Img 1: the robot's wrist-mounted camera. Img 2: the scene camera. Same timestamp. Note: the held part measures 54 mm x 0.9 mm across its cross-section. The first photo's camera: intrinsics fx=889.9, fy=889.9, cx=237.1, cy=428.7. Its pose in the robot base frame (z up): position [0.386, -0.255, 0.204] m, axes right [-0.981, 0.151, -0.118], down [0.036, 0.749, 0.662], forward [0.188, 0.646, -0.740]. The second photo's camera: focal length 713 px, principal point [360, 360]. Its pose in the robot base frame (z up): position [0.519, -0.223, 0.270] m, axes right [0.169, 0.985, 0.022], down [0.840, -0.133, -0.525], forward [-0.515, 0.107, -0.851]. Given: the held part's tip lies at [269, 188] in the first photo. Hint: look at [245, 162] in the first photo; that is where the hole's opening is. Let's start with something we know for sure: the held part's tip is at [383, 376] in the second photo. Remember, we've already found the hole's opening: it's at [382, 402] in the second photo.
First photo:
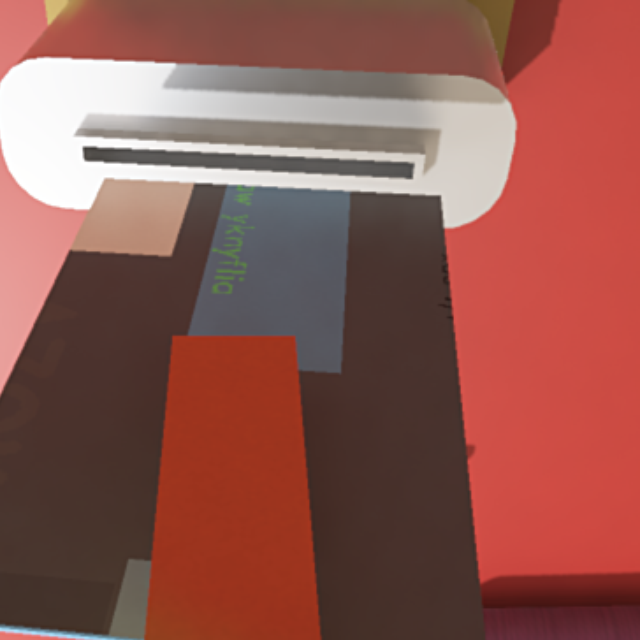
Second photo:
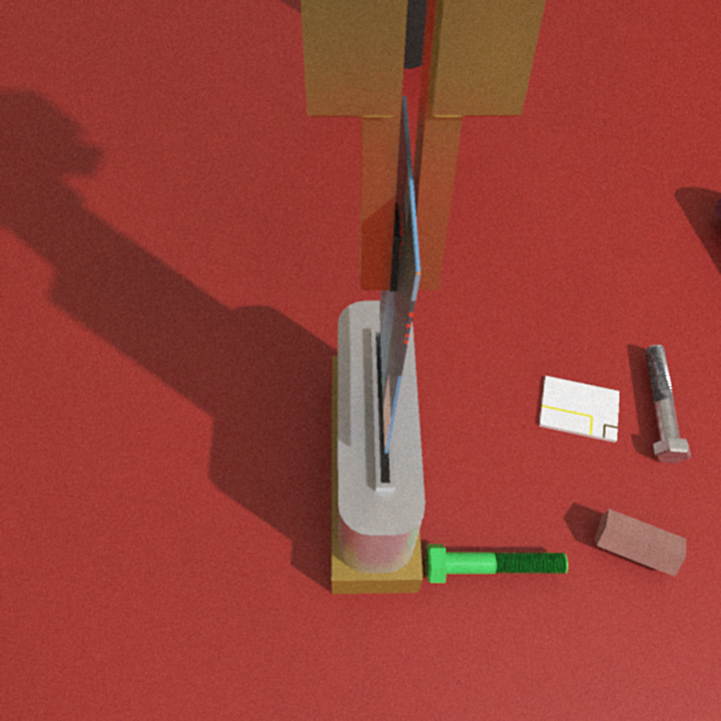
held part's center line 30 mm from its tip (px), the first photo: [249, 294]
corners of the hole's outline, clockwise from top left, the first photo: [81, 145], [415, 162], [412, 179], [83, 162]
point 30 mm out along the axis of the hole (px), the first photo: [222, 254]
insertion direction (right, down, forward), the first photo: [0.12, -0.66, 0.74]
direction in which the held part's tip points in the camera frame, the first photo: [0.12, -0.68, 0.73]
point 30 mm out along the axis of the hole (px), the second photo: [387, 353]
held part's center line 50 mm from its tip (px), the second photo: [396, 279]
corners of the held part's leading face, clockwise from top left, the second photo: [379, 311], [381, 311], [387, 449], [384, 449]
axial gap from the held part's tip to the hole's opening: 8.9 mm
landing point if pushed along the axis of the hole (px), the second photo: [382, 389]
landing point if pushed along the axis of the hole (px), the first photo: [274, 163]
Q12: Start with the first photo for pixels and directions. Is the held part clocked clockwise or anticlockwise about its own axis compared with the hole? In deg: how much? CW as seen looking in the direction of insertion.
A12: 0 degrees
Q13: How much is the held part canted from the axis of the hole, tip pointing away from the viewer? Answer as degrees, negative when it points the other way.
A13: -1
